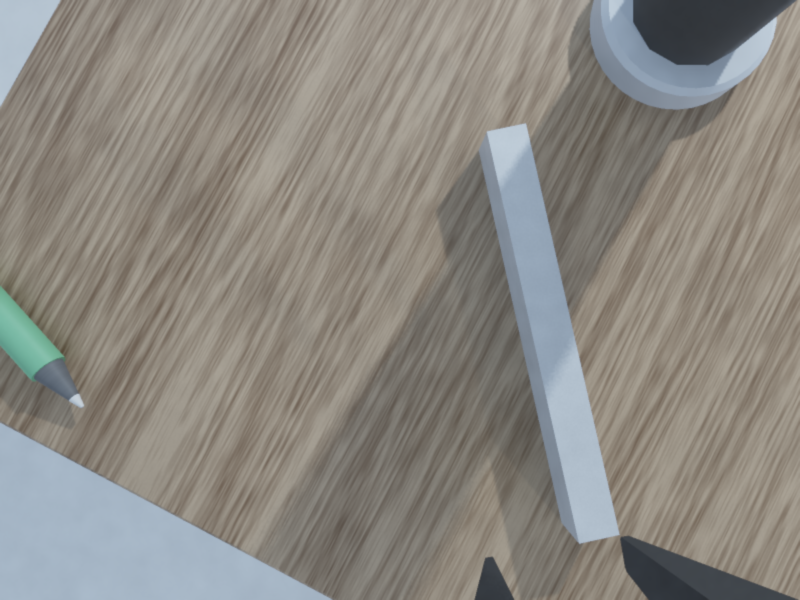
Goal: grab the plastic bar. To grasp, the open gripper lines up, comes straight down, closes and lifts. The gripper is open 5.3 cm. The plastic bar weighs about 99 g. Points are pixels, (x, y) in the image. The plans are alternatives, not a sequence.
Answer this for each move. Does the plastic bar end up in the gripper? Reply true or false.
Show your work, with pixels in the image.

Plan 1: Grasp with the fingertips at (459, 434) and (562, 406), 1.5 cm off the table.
Way in: a finger hits the plastic bar at (567, 399).
Answer: false

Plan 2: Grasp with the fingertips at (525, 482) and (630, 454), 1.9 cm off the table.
Way in: clear.
The fingers overlap it by 1.0 cm from their tips.
Width at the pads: 1.9 cm
Once gripped, the pads press on it head-on.
Weight: about 99 g
Center of mass: (544, 329), 6.9 cm horizontally from the middle of where it's gripped
The pads can hold that.
Answer: true

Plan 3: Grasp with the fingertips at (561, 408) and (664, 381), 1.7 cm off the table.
Way in: a finger hits the plastic bar at (571, 423).
Answer: false
